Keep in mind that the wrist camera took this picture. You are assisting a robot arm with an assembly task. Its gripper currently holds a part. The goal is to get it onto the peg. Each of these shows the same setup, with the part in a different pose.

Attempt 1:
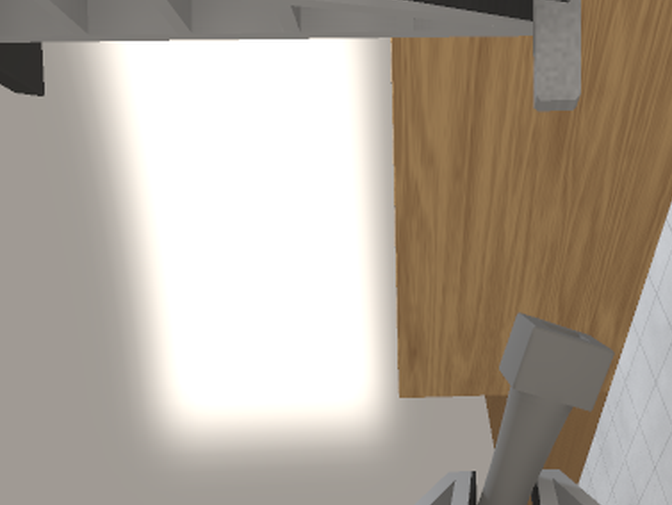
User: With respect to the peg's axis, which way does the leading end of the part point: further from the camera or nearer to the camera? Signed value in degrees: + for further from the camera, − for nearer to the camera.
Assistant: -5

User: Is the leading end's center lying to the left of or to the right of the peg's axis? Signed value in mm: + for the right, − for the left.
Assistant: 0.9

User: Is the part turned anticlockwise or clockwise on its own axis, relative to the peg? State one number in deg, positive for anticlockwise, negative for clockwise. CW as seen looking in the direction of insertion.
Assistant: -11

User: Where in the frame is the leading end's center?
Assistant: (564, 331)

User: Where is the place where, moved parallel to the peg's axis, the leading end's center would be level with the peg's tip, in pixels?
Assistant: (563, 99)

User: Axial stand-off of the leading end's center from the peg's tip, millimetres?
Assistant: 30.7 mm

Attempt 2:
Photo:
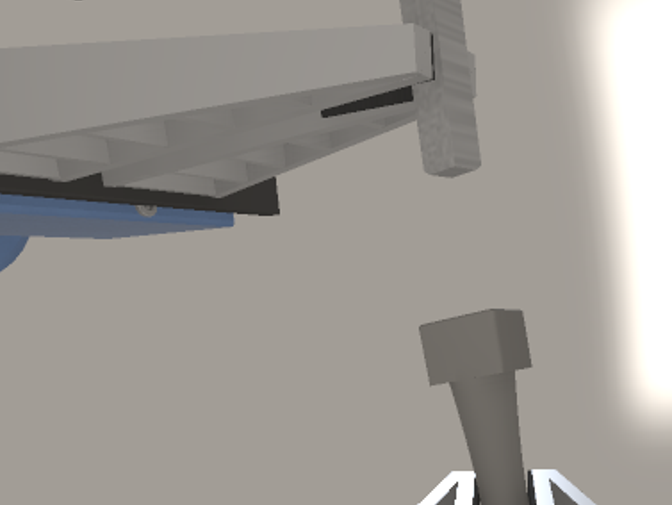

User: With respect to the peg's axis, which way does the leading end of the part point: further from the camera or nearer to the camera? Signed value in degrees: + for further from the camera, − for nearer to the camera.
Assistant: 3

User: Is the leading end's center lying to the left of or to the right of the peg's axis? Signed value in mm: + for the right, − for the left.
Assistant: -0.2

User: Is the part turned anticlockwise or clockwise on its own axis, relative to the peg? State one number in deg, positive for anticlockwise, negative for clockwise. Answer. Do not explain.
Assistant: -14

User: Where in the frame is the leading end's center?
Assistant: (471, 317)

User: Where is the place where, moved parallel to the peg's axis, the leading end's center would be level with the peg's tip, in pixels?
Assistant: (452, 172)

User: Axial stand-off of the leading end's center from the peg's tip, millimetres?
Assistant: 20.8 mm

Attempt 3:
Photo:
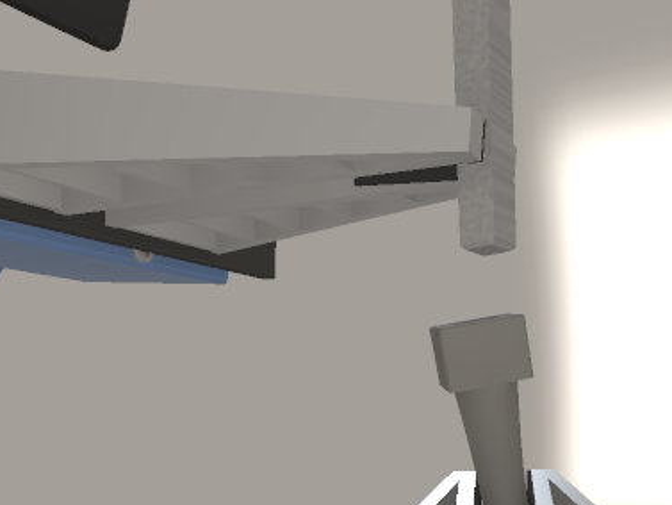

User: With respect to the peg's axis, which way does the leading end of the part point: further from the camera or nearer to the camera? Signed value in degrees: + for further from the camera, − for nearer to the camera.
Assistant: -11

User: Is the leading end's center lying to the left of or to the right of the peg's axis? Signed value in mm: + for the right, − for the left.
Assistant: -2.4

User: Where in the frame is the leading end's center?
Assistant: (474, 320)

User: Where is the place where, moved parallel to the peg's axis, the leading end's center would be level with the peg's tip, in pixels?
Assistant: (472, 249)

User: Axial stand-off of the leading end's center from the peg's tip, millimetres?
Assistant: 10.2 mm

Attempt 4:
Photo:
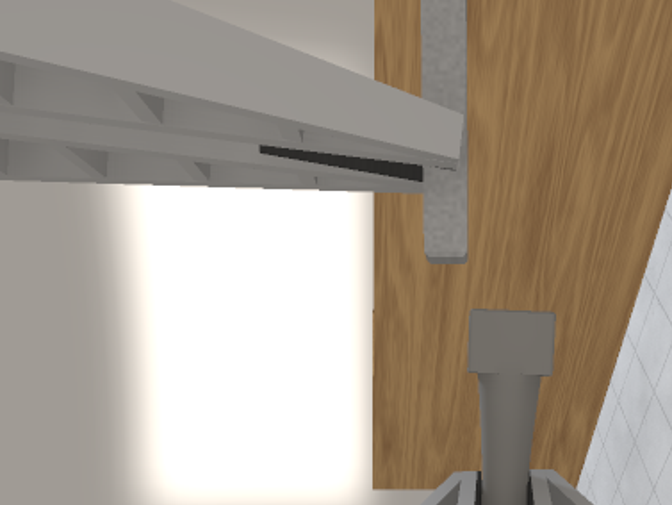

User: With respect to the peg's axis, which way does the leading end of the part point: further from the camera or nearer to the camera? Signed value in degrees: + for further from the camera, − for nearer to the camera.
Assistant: -2

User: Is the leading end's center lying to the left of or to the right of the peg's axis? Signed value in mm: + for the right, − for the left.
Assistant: 9.7

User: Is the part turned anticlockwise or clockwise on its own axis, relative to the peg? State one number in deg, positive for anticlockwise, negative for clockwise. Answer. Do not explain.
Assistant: 1

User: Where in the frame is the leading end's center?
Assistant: (512, 314)

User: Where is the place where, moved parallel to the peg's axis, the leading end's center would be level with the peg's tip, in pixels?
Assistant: (512, 268)

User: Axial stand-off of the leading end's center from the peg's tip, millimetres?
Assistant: 6.9 mm

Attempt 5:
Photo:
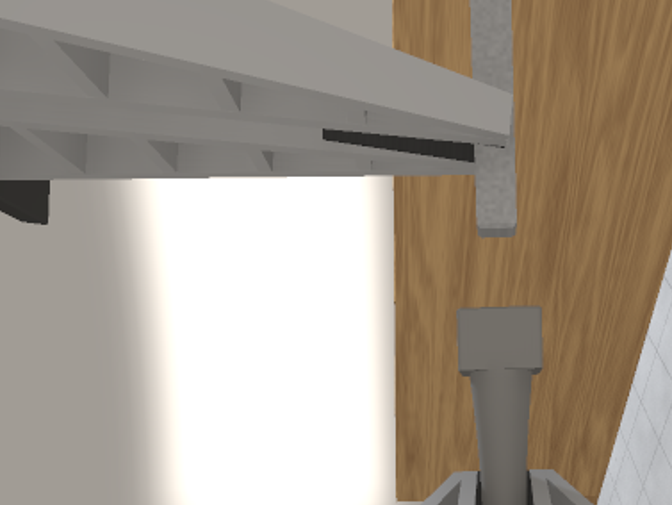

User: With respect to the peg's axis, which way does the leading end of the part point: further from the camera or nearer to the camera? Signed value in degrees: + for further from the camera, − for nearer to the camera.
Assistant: 0

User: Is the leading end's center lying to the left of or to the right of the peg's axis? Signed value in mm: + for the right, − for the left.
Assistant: 0.0

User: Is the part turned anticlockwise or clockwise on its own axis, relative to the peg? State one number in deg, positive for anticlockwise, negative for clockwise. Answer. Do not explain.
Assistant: 0

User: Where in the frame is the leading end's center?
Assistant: (499, 313)

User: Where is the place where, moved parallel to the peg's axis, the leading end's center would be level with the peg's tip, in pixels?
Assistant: (496, 232)

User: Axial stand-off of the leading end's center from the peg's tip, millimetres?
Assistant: 12.2 mm

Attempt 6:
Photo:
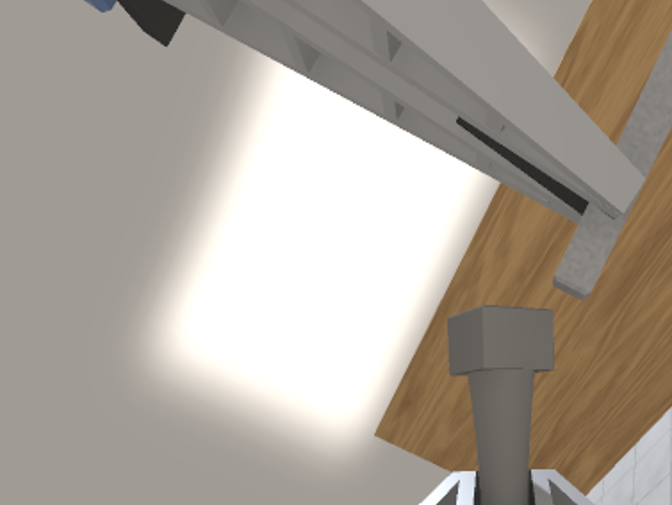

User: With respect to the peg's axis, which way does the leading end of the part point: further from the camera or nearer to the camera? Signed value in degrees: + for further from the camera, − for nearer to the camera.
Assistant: 2

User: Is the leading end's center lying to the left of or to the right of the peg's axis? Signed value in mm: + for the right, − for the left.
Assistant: -8.3

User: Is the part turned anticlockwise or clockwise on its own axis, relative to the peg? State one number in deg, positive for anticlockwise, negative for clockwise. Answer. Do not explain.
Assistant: -30

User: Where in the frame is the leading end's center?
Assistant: (499, 313)

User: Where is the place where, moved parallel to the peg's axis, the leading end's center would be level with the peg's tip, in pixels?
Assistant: (520, 268)

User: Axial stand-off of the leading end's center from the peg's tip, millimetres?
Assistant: 7.6 mm

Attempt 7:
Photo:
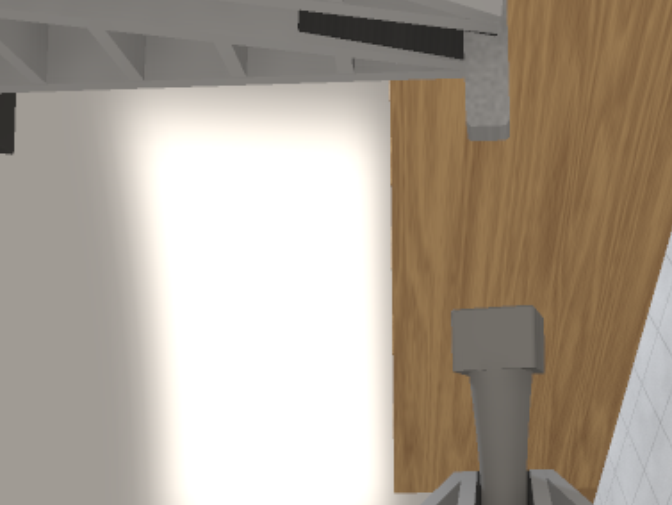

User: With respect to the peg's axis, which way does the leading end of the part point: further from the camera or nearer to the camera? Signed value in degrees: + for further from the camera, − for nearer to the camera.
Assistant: 0

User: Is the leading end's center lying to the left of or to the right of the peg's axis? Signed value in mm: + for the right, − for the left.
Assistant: 0.8

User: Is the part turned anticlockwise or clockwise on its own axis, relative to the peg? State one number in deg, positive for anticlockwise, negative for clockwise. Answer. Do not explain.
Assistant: 11

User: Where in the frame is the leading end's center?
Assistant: (499, 313)

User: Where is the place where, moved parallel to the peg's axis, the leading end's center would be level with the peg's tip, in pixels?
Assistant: (494, 155)

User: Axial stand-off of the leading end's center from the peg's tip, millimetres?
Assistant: 23.8 mm

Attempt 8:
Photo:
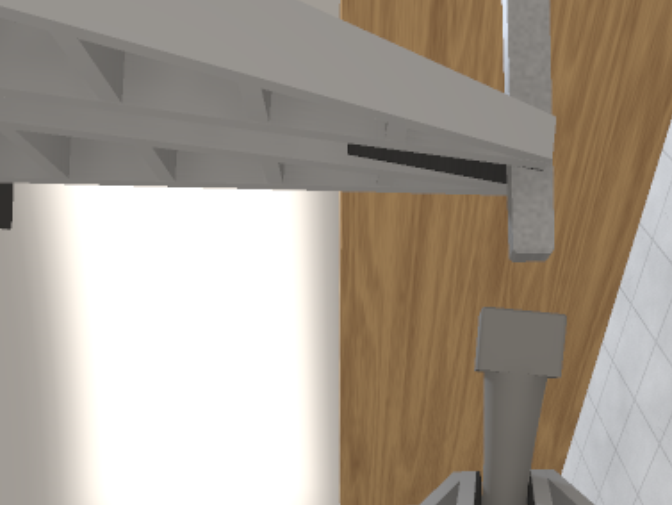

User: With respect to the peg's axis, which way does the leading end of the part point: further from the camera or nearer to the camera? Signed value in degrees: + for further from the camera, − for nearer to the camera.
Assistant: -3

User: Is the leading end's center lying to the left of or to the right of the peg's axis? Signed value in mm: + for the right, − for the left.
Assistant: -1.7

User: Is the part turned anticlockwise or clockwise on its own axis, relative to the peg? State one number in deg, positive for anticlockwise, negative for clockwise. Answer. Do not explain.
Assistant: 1

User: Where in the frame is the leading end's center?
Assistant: (521, 314)

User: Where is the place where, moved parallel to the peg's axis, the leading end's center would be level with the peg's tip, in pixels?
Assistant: (519, 262)

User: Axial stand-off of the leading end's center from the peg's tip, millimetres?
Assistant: 7.8 mm
